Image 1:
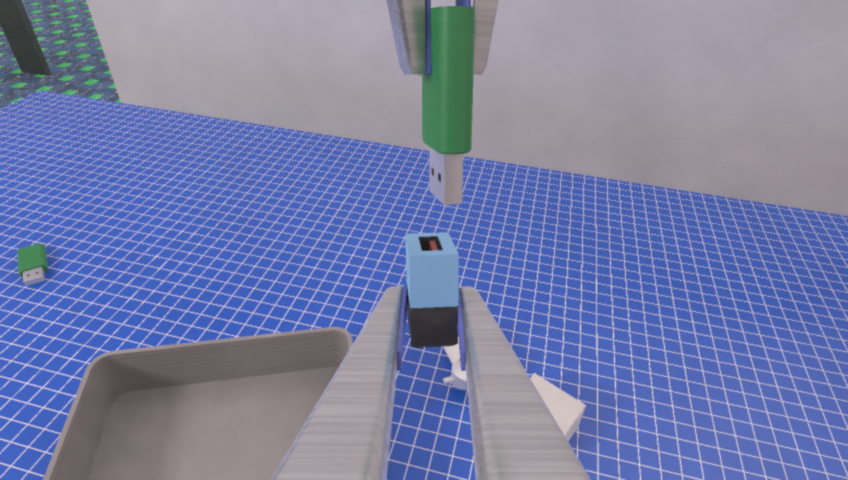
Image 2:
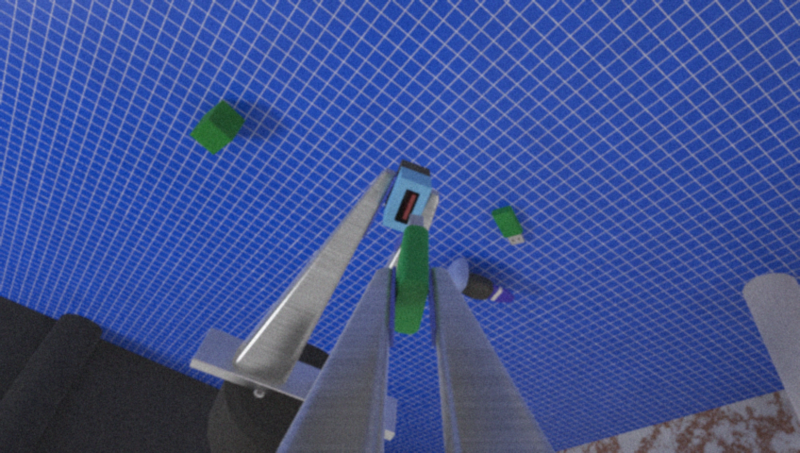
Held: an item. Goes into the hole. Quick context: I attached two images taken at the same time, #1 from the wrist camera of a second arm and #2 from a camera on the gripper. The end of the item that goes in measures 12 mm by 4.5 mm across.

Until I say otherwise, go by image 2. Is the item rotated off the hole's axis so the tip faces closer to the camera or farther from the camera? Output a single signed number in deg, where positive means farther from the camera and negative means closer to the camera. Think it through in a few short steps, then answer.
Tip at (413, 230)
30 mm back along its center line: (410, 283)
If it were straight, that would be at (414, 275)
The difference has a component of 8.3 px farther from the camera
At about 3.18 px/mm, that's 8.3 / 3.18 = 2.6 mm
Its back end leans asin(2.6 / 30) = 5° that way, so its tip points closer to the camera
=> -5
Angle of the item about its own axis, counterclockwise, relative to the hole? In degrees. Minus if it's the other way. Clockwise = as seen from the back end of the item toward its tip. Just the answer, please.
11
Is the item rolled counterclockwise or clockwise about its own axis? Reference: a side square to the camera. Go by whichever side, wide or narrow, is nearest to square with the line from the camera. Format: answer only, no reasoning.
Clockwise
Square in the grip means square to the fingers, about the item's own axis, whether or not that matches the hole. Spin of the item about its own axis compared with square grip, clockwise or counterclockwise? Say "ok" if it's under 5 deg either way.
Clockwise
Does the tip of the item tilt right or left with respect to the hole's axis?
Right
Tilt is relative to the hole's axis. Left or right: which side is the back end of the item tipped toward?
Left
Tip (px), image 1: (445, 197)
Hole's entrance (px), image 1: (430, 243)
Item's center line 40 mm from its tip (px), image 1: (447, 13)
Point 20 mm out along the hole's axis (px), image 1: (429, 161)
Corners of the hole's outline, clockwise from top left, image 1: (418, 236), (437, 235), (443, 250), (421, 251)
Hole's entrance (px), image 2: (406, 207)
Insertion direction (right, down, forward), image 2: [0.02, -0.40, 0.92]
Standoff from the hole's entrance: 11.9 mm
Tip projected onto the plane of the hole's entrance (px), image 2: (413, 216)
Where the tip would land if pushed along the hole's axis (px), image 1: (445, 245)
